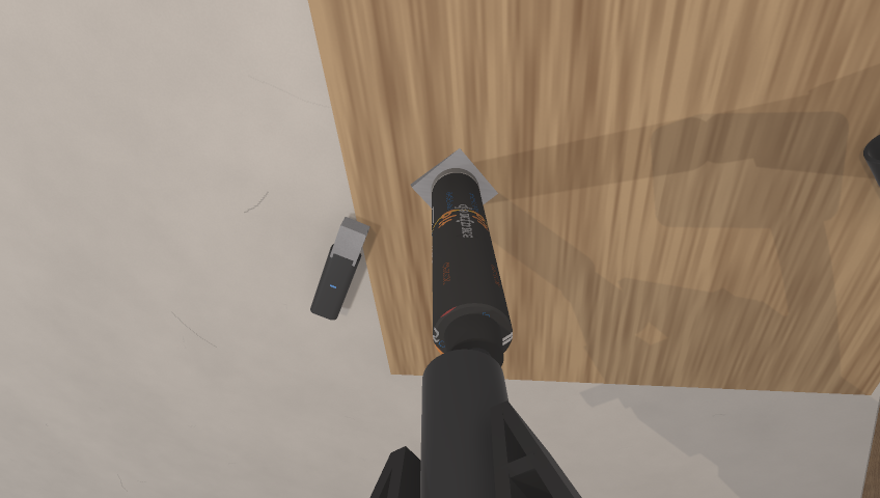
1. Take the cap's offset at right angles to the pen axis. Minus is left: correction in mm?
3.4 mm
